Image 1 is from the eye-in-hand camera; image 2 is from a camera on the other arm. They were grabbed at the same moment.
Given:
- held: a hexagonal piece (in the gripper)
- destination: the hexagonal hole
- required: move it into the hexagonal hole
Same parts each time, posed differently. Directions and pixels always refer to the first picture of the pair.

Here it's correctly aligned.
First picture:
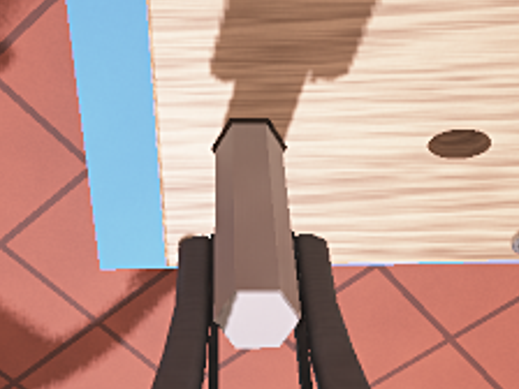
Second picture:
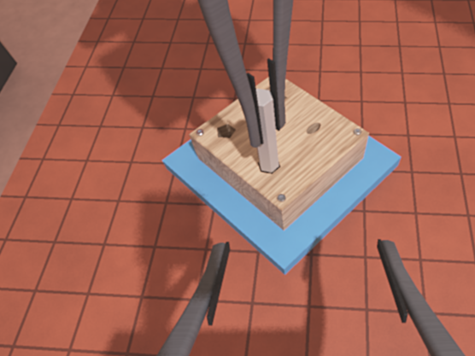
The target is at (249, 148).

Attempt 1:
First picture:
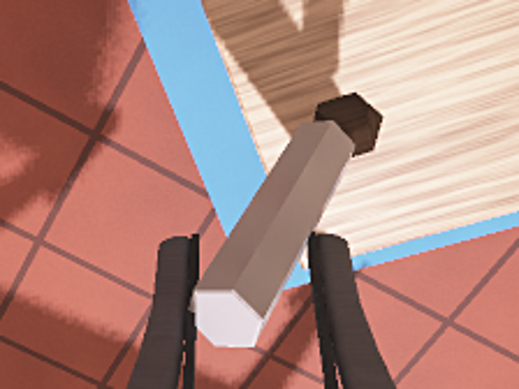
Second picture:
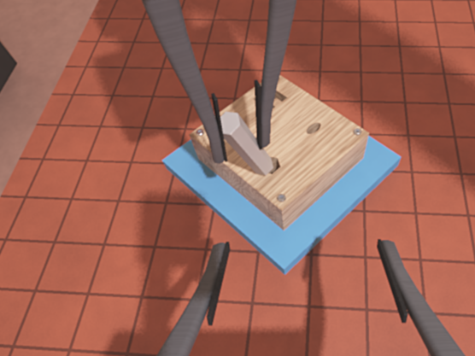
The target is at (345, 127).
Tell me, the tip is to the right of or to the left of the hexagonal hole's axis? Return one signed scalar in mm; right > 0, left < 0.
-4.5

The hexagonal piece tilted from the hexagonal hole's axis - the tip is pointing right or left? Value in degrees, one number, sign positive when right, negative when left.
19.4

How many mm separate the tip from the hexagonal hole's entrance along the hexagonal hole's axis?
3.7 mm

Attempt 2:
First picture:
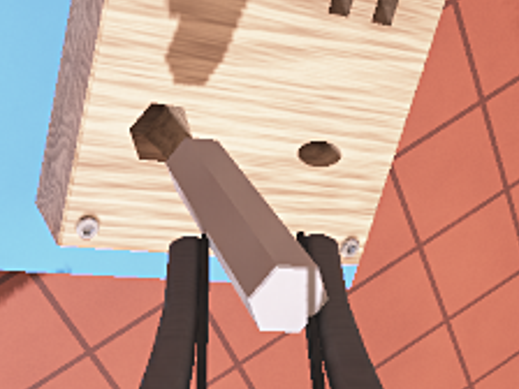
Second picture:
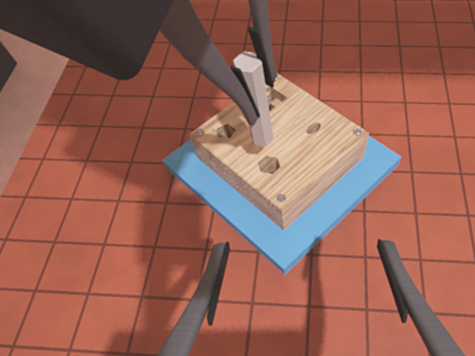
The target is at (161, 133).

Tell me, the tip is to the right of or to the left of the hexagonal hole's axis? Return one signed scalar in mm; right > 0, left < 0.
-0.6

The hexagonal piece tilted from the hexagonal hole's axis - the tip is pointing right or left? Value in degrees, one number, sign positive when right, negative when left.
5.2

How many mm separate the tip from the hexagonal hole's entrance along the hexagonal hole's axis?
23.3 mm

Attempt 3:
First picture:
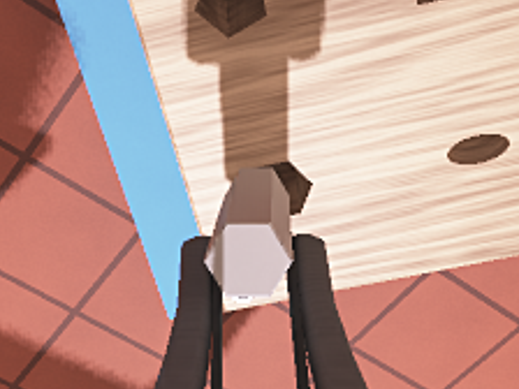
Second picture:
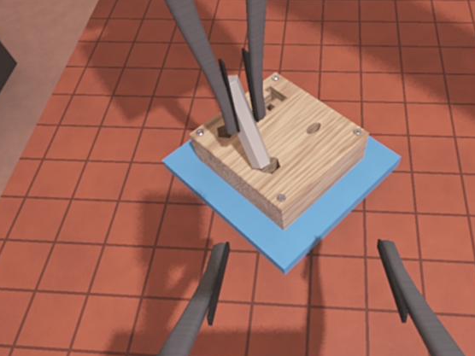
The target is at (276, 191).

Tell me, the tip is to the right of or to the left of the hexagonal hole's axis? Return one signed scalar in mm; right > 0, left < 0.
-4.1

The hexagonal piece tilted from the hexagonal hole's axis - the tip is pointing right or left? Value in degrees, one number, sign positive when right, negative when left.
1.8

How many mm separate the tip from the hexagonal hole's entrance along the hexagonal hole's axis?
3.4 mm

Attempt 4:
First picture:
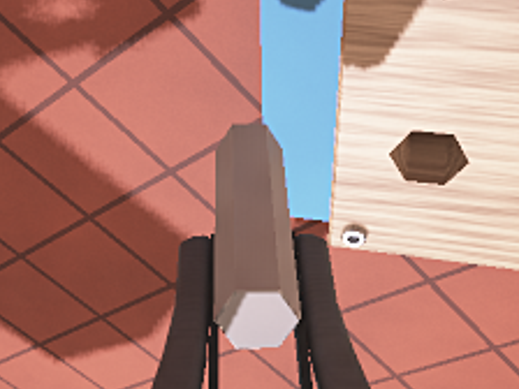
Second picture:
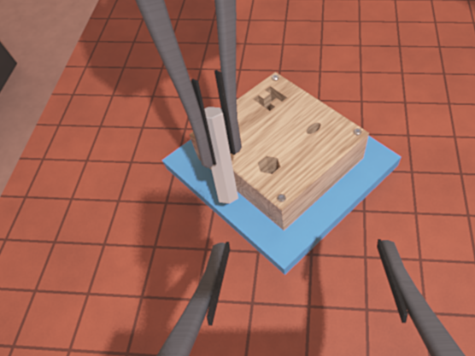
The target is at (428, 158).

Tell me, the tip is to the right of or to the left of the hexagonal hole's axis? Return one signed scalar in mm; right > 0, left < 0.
-34.0

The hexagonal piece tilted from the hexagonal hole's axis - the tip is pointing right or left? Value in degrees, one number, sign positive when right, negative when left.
-11.2

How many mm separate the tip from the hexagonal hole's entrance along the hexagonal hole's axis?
2.0 mm

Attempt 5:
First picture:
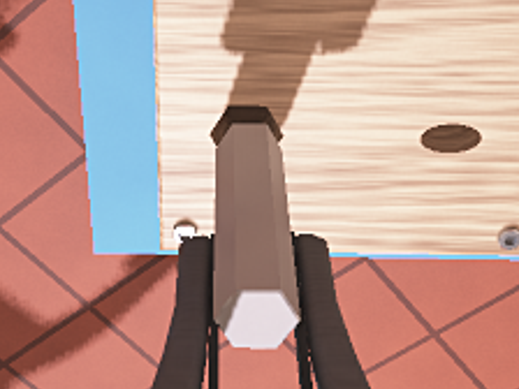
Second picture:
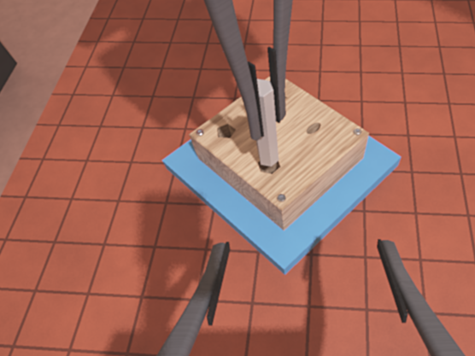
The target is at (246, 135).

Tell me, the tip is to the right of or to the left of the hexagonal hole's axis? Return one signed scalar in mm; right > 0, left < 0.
0.3

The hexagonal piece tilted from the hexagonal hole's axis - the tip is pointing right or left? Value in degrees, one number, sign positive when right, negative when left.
-0.3

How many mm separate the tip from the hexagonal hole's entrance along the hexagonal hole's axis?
5.5 mm
